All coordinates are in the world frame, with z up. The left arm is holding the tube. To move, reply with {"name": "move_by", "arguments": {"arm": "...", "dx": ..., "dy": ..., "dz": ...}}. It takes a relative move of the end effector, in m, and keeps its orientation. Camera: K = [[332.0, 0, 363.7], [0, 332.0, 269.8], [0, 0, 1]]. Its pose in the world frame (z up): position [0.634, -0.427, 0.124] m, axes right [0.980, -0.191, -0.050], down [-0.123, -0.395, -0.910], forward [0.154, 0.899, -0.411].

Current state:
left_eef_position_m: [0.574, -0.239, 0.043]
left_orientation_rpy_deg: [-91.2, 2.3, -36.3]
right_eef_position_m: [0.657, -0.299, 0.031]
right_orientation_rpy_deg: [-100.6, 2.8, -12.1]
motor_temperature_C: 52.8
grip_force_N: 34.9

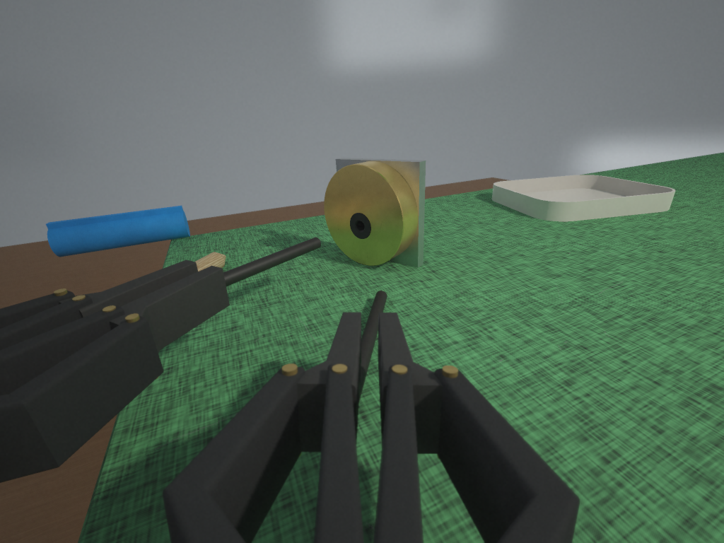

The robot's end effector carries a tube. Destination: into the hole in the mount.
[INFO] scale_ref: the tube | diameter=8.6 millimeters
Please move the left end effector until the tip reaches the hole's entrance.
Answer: {"name": "move_by", "arguments": {"arm": "left", "dx": 0.040, "dy": 0.040, "dz": -0.003}}

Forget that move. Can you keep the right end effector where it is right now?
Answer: {"name": "move_by", "arguments": {"arm": "right", "dx": 0.000, "dy": 0.000, "dz": 0.000}}
